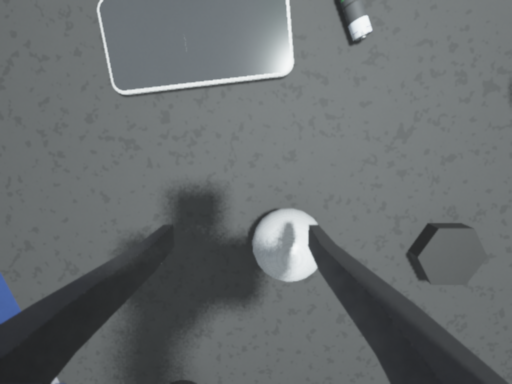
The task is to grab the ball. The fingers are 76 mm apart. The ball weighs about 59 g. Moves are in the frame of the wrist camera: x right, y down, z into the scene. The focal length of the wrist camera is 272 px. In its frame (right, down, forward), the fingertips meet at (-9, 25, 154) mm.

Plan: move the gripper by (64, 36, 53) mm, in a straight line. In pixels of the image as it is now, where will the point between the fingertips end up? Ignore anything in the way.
(328, 271)

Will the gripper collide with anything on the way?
Yes.

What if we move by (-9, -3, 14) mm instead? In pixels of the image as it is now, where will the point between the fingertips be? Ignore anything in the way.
(226, 227)

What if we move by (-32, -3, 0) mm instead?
(183, 230)

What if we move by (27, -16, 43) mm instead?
(281, 203)

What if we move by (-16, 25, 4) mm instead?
(213, 277)

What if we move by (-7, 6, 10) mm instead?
(230, 242)

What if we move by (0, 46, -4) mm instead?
(240, 320)

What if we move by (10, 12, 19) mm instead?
(258, 249)

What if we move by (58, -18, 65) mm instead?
(317, 200)
